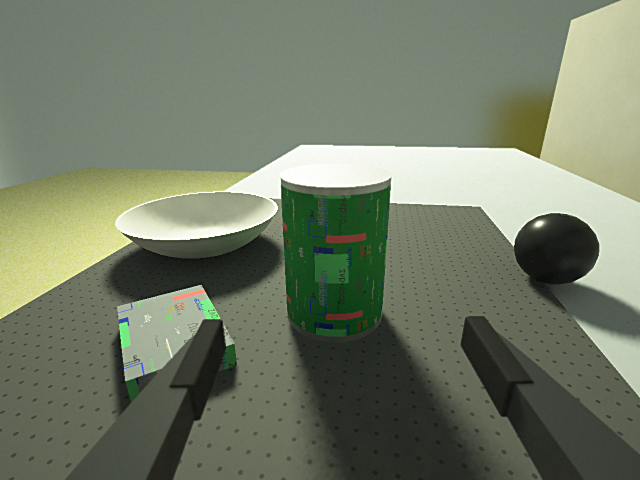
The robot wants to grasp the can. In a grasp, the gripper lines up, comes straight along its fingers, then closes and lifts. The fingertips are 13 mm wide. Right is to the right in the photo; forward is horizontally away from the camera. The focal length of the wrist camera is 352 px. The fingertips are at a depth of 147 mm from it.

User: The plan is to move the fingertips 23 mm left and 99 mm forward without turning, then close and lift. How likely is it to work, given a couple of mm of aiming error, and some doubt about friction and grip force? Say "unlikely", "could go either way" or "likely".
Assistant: unlikely

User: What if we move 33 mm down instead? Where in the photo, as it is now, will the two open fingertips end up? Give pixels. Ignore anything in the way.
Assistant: (233, 393) and (451, 391)

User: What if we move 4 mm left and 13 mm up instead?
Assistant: (211, 308) and (456, 305)
